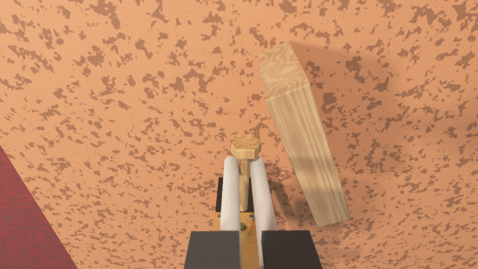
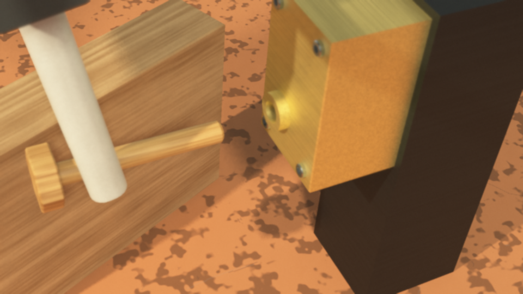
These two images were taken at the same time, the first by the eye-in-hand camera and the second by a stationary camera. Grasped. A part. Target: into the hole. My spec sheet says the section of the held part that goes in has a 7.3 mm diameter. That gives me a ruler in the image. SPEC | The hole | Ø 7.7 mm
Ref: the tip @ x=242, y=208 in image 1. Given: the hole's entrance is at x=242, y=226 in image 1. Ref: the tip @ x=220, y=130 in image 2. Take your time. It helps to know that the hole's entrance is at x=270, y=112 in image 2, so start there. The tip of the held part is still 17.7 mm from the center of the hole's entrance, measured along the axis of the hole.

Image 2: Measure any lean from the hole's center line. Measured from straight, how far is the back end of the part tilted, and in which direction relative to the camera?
2°, away from the camera
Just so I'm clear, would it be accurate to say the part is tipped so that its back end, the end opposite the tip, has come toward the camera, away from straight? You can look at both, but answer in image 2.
No
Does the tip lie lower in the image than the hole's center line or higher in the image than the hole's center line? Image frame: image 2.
lower
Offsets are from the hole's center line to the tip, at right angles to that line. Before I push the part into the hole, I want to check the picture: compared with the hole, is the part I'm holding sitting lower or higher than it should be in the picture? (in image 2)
lower
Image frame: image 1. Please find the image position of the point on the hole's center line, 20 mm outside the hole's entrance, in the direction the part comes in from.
x=242, y=208
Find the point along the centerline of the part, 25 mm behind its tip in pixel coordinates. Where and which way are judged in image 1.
x=243, y=183
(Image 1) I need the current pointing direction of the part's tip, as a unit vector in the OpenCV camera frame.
[-0.02, 0.84, 0.54]
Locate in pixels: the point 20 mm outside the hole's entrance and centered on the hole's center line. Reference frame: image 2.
x=214, y=127
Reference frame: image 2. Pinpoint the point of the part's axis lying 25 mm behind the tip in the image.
x=146, y=150
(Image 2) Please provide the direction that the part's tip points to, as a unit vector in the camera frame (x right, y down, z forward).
[0.91, -0.26, 0.33]
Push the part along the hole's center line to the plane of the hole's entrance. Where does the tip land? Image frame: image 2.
x=270, y=117
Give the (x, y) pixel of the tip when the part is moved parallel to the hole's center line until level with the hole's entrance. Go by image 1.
x=242, y=223
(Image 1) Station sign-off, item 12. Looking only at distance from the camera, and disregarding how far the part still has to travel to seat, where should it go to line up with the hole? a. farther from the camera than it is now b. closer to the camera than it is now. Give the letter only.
b
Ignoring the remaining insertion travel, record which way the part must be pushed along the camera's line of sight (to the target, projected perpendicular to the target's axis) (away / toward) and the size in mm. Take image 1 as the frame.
Toward, 2.3 mm
